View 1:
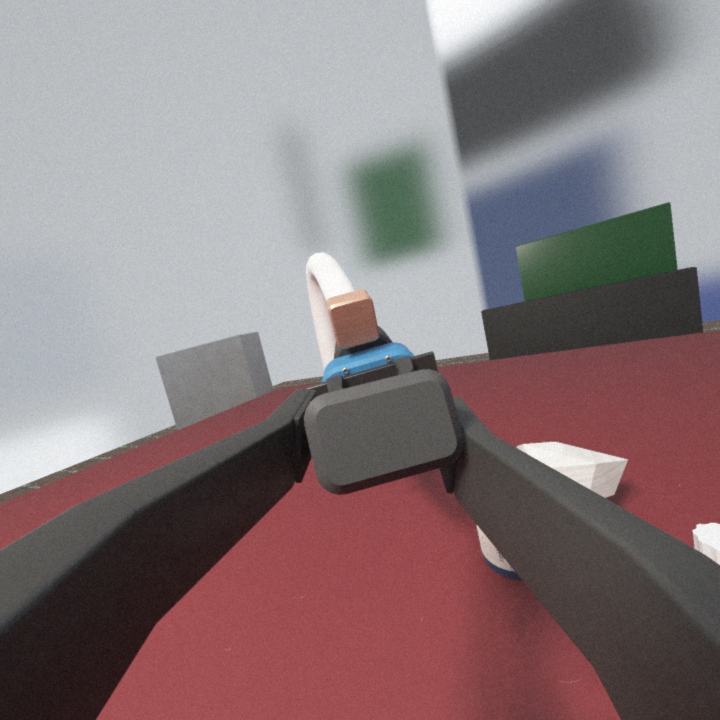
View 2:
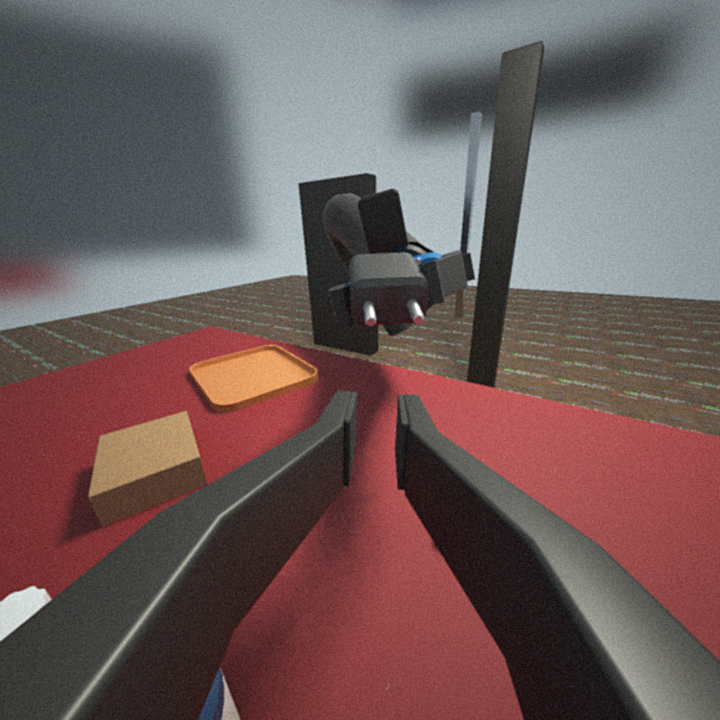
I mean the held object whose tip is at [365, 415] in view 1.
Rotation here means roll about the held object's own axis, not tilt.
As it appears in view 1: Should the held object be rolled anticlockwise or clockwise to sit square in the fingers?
clockwise
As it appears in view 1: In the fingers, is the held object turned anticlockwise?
yes
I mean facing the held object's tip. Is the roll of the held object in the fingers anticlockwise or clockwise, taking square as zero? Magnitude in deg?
clockwise, 17°
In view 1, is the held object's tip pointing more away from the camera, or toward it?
away
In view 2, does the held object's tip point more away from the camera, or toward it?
toward
